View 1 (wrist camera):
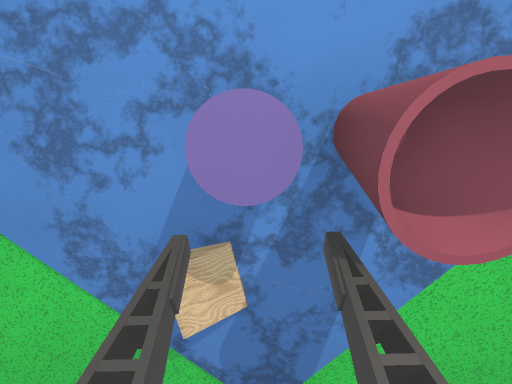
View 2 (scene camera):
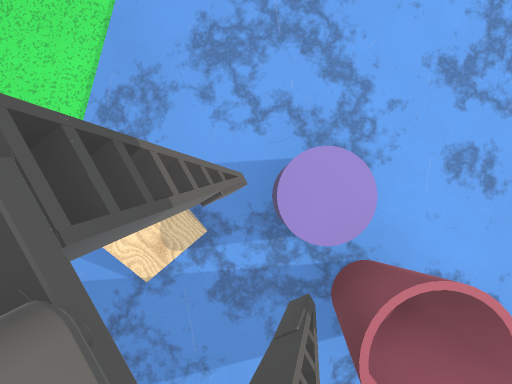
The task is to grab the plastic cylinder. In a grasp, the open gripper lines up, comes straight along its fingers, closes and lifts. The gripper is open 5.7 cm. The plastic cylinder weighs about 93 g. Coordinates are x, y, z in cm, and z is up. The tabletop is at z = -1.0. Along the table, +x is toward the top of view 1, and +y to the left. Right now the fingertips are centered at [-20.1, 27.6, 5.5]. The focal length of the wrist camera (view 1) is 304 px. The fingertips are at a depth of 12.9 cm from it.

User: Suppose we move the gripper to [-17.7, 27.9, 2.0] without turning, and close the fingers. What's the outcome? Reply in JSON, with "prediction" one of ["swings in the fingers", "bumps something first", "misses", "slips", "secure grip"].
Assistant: {"prediction": "secure grip"}
